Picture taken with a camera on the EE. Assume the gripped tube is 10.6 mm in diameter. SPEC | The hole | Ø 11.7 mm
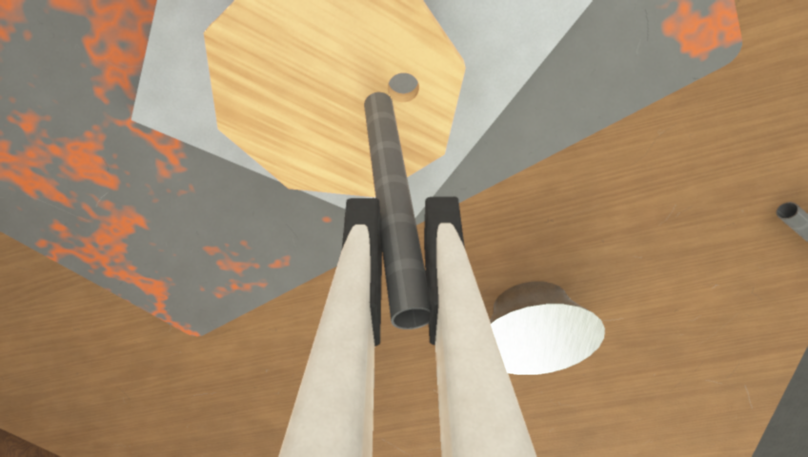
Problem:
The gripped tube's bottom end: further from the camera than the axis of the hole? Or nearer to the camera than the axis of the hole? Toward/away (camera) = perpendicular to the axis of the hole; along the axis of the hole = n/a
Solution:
Further

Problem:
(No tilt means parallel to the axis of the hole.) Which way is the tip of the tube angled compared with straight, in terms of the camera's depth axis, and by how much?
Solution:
Toward the camera, 6.0°

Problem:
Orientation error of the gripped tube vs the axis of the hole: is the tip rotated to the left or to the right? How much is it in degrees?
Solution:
6.8 degrees left

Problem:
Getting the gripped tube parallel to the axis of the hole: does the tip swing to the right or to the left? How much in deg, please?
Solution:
6.8 degrees right

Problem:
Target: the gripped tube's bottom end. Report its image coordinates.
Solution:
[378, 104]

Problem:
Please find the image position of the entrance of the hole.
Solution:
[403, 87]

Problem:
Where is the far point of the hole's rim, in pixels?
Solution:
[403, 102]

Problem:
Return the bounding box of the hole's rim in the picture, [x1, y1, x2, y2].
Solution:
[387, 72, 419, 102]

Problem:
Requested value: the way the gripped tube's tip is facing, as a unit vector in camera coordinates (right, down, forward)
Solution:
[-0.13, -0.76, 0.64]

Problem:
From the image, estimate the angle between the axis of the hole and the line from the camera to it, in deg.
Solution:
26.7

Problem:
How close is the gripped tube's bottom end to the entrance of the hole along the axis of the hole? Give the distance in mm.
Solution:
4 mm

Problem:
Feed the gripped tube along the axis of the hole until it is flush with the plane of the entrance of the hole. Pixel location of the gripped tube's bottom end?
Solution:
[378, 99]

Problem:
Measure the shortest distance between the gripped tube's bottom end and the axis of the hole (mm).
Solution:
10
